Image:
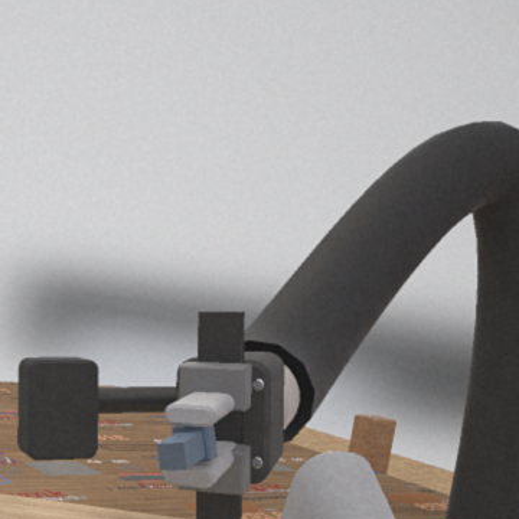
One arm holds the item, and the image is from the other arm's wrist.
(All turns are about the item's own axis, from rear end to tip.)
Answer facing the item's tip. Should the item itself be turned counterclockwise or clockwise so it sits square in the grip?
Clockwise
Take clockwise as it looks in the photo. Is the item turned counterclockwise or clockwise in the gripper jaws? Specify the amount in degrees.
Counterclockwise, 8°
